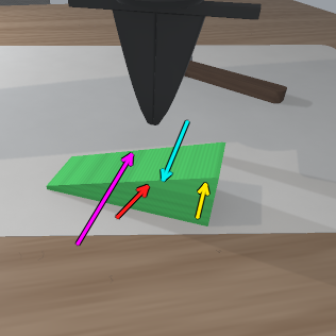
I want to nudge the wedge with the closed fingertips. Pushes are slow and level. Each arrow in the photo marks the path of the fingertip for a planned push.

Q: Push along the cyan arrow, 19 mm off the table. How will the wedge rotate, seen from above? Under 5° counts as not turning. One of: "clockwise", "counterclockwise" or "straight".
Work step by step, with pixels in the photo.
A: The push goes from (187, 121) to (163, 179).
In the photo, it goes mostly down.
The center of mass is at (153, 179). Projected to the push's height, it's at (154, 170).
The push's line passes right of the center of mass.
Pushing down, right of the center of mass, turns it clockwise.
Answer: clockwise
